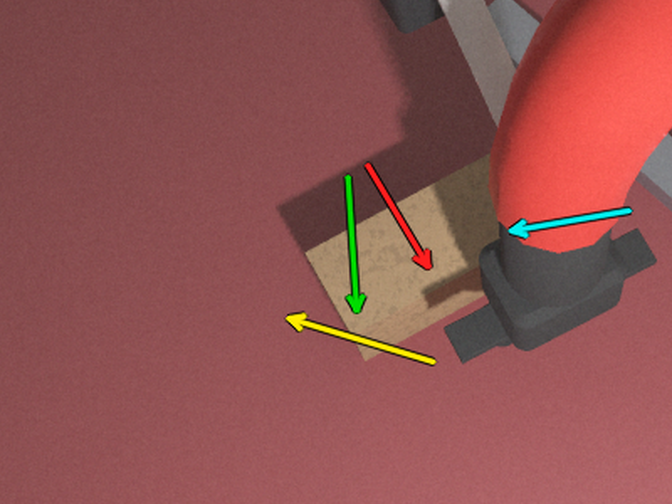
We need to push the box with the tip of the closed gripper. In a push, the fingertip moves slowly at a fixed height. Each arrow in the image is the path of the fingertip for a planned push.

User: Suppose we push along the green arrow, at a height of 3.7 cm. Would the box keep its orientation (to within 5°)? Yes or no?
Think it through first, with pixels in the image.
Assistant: The push goes from (348, 177) to (356, 310).
In the image, it goes mostly down.
The center of mass is at (426, 259). Projected to the push's height, it's at (423, 249).
The push's line passes left of the center of mass.
Pushing down, left of the center of mass, turns it counterclockwise.
Answer: No
